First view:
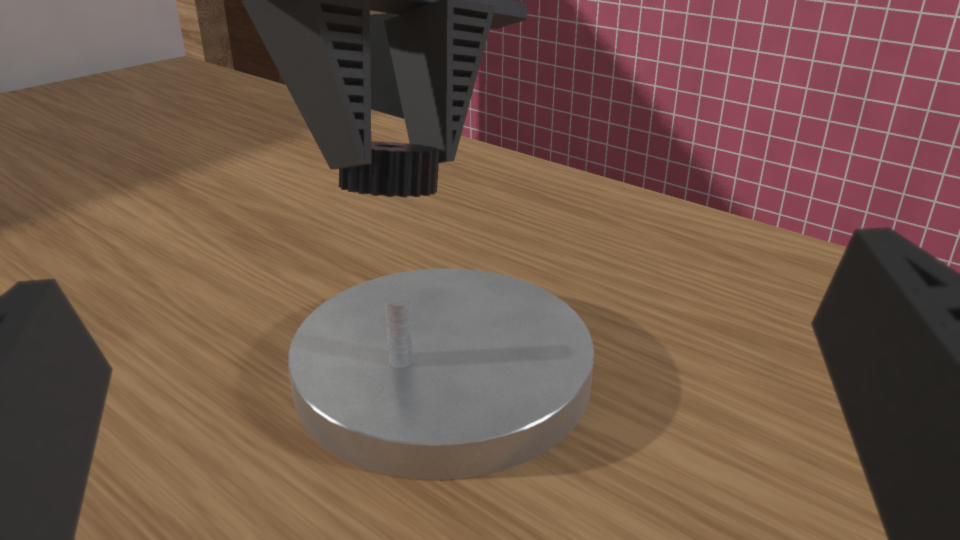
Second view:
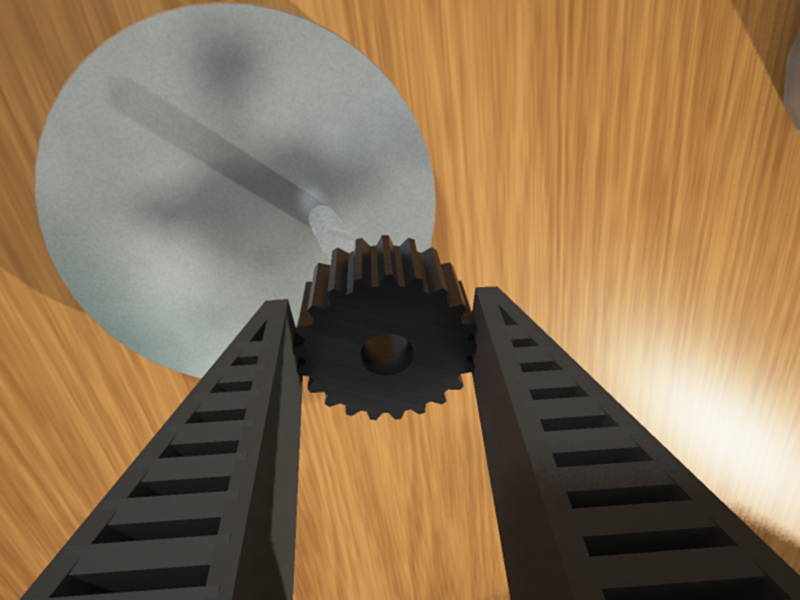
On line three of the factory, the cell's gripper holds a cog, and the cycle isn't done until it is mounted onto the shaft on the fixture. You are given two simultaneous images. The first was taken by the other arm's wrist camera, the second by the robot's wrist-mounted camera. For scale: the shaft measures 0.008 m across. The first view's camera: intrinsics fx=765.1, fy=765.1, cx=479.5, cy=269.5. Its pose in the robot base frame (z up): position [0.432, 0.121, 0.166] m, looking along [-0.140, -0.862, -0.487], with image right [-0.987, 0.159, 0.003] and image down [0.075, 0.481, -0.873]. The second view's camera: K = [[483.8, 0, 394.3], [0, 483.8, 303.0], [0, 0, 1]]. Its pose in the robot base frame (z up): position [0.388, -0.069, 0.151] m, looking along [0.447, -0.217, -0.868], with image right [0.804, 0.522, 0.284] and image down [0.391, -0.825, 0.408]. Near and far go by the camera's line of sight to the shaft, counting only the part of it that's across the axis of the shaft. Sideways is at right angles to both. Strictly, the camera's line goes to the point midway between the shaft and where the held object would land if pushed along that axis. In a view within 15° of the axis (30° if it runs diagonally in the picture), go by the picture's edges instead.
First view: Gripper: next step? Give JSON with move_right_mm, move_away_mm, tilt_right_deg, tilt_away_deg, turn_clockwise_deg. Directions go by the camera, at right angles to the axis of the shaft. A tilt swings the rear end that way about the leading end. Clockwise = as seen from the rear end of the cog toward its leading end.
{"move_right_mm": 0.9, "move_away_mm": 0.7, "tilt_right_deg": -6, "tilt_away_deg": -15, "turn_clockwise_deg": 0}
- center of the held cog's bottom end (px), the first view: [388, 189]
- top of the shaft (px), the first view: [397, 299]
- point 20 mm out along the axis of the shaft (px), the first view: [394, 243]
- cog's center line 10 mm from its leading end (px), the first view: [389, 155]
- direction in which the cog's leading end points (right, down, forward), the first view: [-0.07, 0.97, 0.24]
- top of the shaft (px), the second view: [337, 244]
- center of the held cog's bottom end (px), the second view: [384, 309]
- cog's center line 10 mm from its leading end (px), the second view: [386, 344]
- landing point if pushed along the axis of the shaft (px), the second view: [342, 243]
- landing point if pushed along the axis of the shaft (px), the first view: [394, 300]
